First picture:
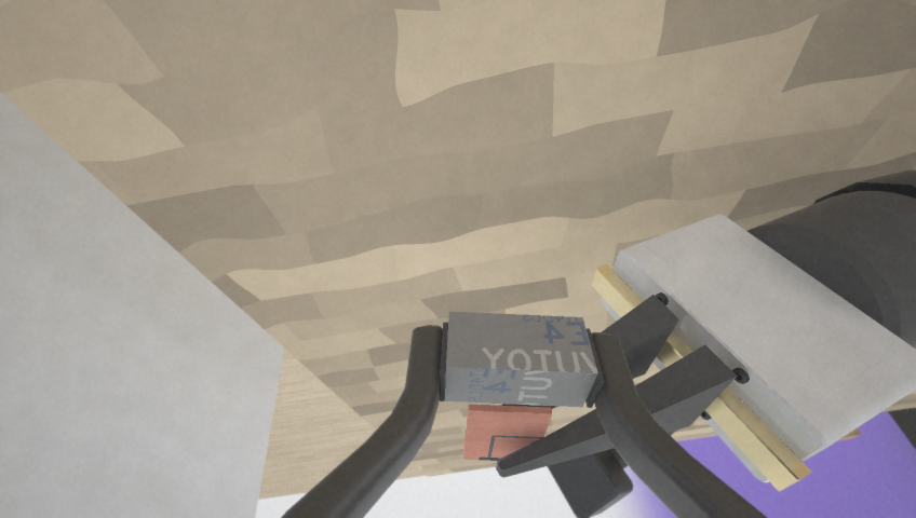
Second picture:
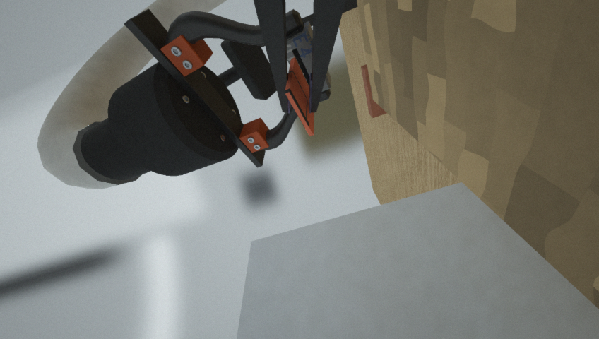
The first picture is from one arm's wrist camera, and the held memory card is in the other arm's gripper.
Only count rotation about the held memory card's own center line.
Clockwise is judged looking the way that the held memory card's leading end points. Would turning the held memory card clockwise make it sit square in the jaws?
Yes

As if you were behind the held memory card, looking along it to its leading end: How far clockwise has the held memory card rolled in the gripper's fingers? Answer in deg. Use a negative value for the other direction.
-26

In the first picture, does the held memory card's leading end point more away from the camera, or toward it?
Toward

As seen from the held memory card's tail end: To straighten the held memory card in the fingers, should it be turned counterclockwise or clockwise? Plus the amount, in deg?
Clockwise, 26°

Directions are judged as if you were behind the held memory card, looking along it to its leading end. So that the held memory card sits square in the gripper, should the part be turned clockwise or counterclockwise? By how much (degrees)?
Clockwise, 26°
